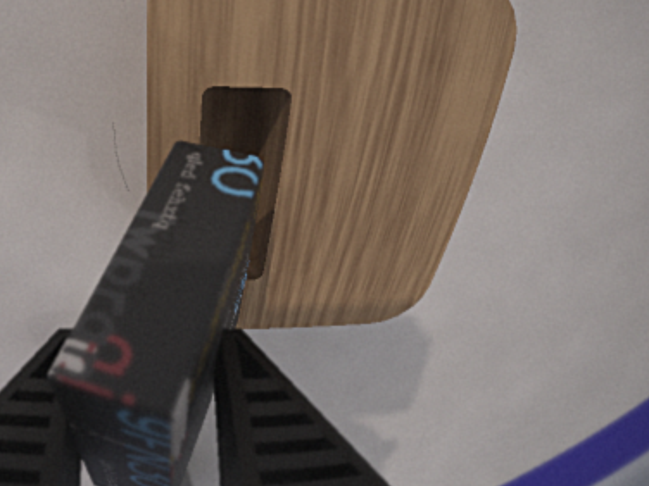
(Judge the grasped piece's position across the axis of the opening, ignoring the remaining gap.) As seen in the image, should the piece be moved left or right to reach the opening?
Right
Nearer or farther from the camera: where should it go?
nearer
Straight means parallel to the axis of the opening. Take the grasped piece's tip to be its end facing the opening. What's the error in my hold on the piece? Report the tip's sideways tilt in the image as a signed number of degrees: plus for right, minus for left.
22°
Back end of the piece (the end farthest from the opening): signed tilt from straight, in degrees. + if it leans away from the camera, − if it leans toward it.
3°
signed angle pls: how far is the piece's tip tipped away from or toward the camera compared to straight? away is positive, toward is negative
-3°
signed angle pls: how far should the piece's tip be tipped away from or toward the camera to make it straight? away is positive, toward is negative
+3°
